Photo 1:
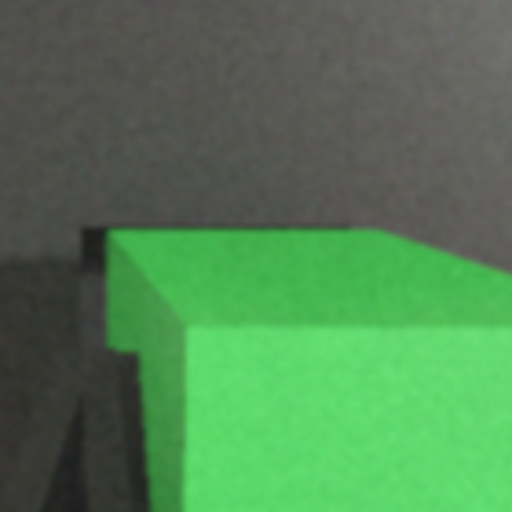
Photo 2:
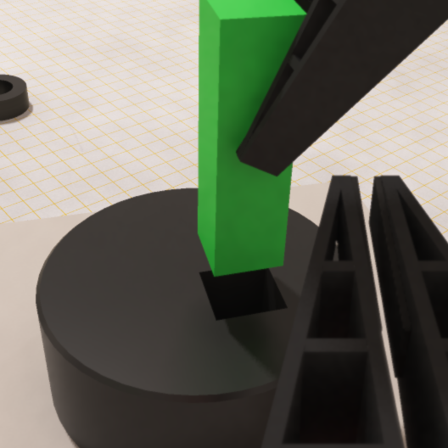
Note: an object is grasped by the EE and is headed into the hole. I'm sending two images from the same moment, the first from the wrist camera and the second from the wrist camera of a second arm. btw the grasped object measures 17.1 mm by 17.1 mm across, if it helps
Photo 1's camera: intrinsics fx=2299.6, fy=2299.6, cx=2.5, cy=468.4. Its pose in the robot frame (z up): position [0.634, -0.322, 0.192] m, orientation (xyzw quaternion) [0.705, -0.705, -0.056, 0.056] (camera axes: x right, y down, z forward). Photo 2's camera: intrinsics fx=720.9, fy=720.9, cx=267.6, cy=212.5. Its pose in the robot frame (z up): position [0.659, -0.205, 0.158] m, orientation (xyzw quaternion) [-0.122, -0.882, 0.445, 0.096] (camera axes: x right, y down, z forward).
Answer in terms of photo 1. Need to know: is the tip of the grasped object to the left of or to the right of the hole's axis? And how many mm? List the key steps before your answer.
Tip at (242, 365), hole at (214, 360)
Gap along the axis ≈ 13.3 mm
Pushed straight in, it lands at (222, 343)
Its miss has a component of 7.9 px to the right
Scale that way ≈ 14.37 px/mm
Offset = 7.9 / 14.37 = 0.5 mm
So: Right, 0.5 mm

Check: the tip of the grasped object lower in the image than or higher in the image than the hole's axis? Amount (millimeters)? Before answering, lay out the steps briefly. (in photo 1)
Tip at (242, 365), hole at (214, 360)
Gap along the axis ≈ 13.3 mm
Pushed straight in, it lands at (222, 343)
Its miss has a component of 16.2 px toward the top of the picture
Scale that way ≈ 14.3 px/mm
Offset = 16.2 / 14.3 = 1.1 mm
So: Higher, 1.1 mm
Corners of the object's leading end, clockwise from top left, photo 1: (108, 230), (379, 230), (372, 497), (106, 497)
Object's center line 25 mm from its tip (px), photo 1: (290, 418)
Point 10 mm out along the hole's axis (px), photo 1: (228, 377)
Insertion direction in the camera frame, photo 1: [0.00, -0.16, 0.99]
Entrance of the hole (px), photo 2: (242, 289)
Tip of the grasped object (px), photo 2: (239, 249)
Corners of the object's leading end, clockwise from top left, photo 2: (197, 233), (262, 224), (283, 265), (214, 276)
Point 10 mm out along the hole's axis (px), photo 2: (243, 259)
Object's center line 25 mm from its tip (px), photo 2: (243, 163)
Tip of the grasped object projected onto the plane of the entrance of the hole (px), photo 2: (237, 289)
